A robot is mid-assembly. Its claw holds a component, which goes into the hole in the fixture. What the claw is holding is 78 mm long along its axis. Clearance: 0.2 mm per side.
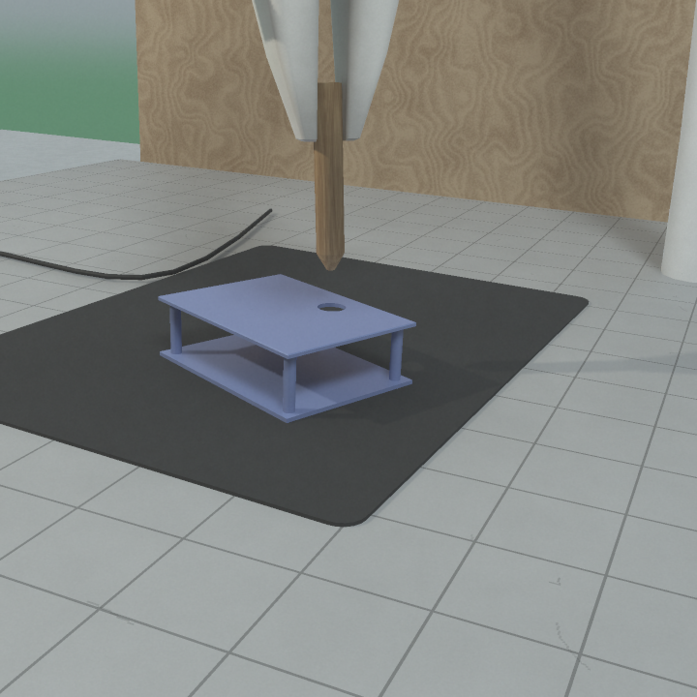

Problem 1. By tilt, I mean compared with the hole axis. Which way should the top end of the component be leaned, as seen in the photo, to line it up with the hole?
Right
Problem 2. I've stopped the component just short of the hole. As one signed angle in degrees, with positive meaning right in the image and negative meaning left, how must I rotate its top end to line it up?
3.1°
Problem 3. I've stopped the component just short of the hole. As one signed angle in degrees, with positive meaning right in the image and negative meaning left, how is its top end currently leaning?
-3.1°
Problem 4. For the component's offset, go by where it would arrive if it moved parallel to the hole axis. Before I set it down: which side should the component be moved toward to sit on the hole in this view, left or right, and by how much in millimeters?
Right, 0.9 millimeters
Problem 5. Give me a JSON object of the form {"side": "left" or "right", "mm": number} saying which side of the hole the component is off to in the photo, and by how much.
{"side": "left", "mm": 0.9}
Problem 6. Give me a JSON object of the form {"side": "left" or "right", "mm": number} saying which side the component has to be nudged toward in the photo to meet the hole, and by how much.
{"side": "right", "mm": 0.9}
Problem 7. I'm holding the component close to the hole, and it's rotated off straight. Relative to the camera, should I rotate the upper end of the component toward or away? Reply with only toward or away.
toward
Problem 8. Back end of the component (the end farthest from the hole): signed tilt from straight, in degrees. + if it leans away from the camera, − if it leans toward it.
5.0°
